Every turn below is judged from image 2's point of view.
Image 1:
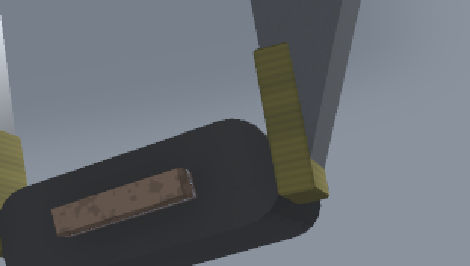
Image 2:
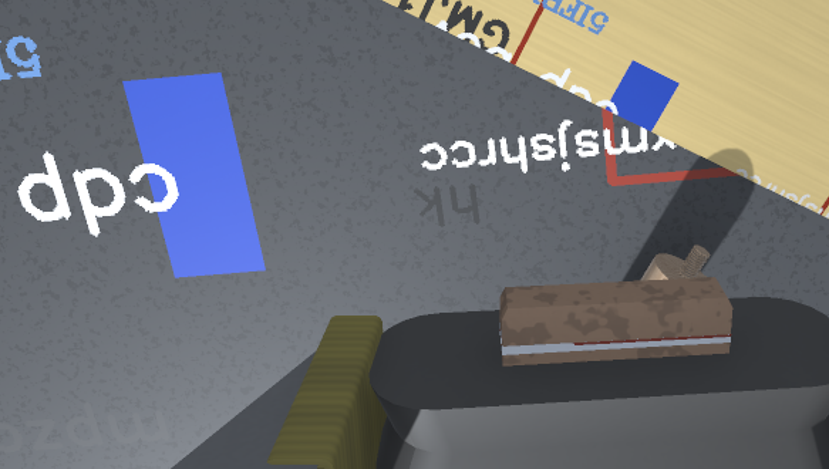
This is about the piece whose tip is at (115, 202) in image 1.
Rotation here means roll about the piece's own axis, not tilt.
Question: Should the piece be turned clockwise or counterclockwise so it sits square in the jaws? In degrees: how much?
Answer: 5.7° clockwise
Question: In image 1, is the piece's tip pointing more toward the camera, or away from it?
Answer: toward
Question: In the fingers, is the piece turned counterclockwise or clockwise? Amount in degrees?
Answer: 5.7° counterclockwise
